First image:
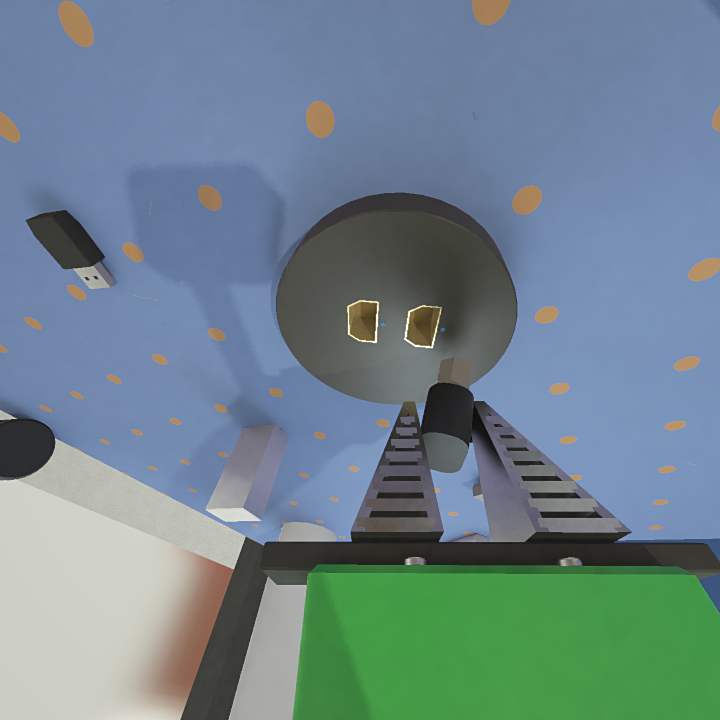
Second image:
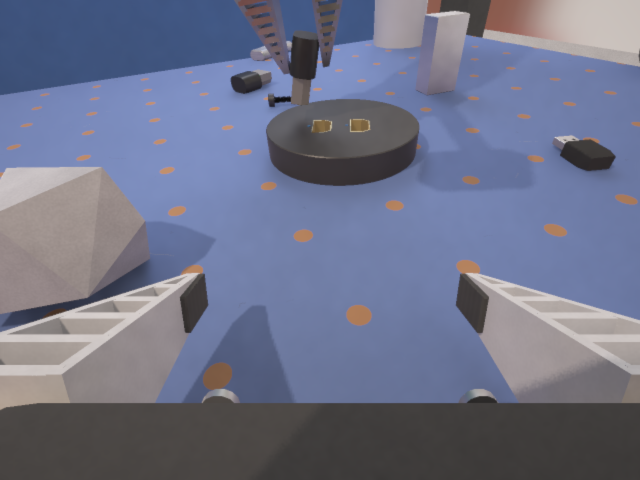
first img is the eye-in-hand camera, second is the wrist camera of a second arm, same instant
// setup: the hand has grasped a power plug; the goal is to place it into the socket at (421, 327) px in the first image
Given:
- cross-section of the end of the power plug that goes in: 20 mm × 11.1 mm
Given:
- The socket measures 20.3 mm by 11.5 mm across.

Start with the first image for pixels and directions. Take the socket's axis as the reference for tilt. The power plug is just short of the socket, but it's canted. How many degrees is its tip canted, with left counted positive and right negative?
-10°
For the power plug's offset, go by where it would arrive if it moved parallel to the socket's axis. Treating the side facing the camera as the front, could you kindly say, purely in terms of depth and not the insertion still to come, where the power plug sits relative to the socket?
Behind it
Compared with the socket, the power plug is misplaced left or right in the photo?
Right
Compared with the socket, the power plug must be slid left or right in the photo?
Left
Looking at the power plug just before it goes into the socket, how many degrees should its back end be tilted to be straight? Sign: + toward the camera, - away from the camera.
-3°
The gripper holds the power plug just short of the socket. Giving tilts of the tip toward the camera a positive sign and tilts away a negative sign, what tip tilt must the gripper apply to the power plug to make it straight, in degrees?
+3°
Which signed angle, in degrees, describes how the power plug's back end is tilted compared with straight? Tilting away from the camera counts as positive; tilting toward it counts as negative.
-3°
